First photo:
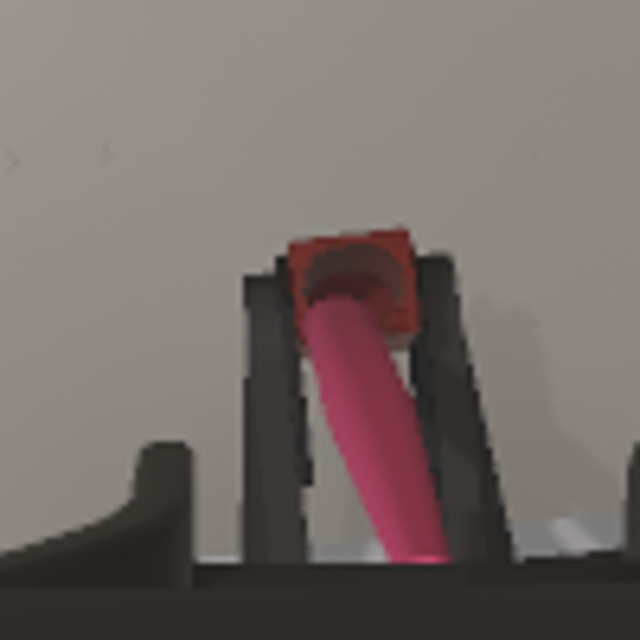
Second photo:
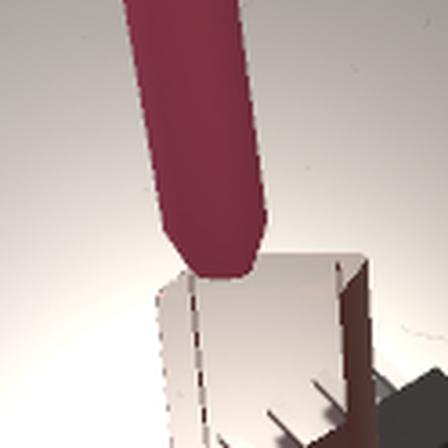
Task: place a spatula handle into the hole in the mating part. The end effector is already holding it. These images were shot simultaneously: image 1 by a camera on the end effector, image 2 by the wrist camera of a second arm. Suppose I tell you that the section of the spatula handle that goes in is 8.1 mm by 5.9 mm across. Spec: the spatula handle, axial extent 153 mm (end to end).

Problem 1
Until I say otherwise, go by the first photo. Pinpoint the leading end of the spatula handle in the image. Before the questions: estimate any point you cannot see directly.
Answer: (338, 319)
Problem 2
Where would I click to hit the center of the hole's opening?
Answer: (353, 286)
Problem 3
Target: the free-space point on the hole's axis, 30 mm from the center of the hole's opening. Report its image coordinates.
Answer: (357, 260)
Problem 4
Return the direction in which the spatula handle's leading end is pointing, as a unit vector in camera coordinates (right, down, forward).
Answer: [-0.01, -0.24, 0.97]
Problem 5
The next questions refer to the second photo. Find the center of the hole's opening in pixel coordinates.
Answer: (265, 271)
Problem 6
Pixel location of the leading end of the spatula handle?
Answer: (222, 268)
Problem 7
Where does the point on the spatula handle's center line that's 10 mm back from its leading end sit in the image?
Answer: (204, 153)
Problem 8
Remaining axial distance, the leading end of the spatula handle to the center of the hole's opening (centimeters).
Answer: 0.14 cm
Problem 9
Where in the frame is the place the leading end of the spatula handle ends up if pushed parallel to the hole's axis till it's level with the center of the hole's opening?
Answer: (223, 284)
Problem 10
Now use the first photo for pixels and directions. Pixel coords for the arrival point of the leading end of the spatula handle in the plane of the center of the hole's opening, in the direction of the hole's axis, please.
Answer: (337, 320)
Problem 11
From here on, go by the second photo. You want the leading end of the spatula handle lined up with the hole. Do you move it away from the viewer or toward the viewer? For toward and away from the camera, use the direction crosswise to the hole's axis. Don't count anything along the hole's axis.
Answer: Away
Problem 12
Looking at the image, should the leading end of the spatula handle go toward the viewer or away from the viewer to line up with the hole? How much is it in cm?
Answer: 0.28 cm away
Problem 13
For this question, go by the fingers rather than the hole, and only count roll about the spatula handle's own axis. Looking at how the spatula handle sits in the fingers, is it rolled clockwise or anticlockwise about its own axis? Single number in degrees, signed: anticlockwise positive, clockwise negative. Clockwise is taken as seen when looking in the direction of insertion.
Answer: 0
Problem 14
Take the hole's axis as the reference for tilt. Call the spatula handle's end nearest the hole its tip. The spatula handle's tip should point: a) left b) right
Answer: a
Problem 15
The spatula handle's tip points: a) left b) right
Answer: b
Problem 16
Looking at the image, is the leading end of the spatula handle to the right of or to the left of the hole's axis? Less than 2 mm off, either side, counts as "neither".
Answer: Left
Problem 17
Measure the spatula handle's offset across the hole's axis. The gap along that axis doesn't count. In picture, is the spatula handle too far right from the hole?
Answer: No
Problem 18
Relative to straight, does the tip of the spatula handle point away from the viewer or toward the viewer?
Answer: away
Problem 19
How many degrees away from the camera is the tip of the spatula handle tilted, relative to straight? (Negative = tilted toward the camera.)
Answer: 13°
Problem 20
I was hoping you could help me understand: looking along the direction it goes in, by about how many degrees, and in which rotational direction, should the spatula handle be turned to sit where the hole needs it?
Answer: 6° counterclockwise
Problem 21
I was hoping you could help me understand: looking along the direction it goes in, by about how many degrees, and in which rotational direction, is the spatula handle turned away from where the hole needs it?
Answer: 6° clockwise
